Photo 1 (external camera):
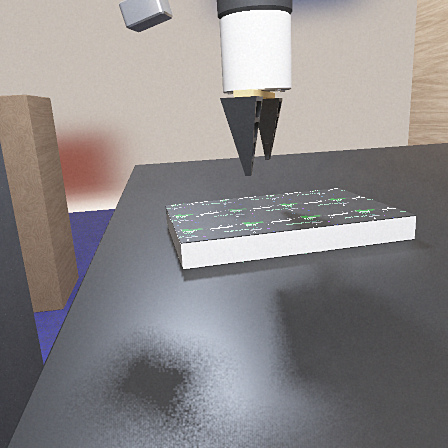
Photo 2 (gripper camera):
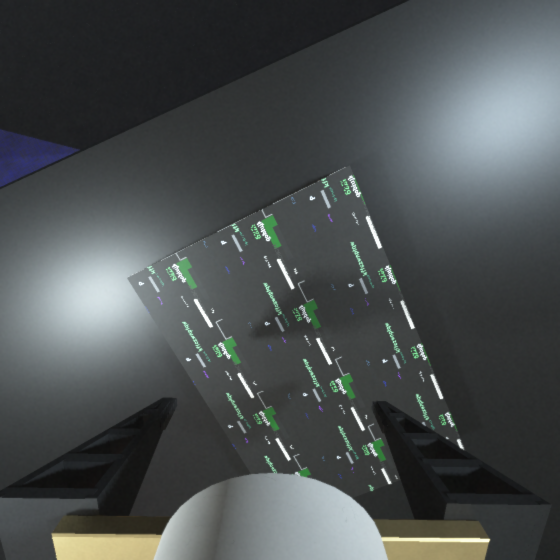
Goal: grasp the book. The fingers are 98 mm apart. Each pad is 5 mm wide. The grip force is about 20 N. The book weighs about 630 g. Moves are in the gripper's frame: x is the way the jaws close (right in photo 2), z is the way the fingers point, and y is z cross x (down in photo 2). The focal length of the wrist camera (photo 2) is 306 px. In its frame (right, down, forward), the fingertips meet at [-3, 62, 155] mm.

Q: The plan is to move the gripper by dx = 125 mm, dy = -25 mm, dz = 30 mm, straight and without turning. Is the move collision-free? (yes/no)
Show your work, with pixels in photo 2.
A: Path of the gripper's tip: [274, 403] to [490, 336]
Height above the table: 73 mm to 43 mm
Nothing is in the way.
Answer: yes
